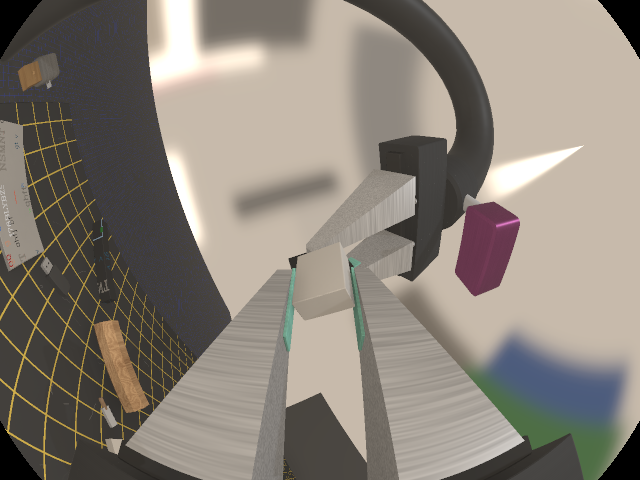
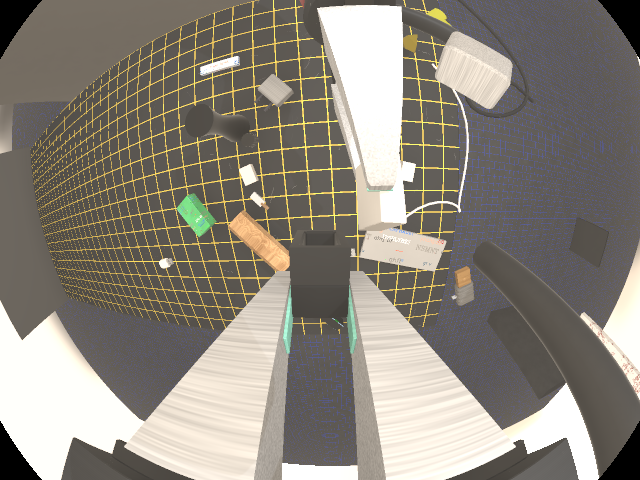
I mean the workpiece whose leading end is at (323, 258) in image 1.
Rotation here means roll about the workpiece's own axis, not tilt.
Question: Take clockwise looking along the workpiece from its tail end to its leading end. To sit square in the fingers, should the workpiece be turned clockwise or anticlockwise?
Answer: clockwise
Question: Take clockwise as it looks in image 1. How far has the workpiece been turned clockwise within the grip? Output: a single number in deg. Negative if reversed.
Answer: -22
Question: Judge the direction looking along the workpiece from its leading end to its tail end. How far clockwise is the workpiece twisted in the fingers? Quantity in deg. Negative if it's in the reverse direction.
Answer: 22
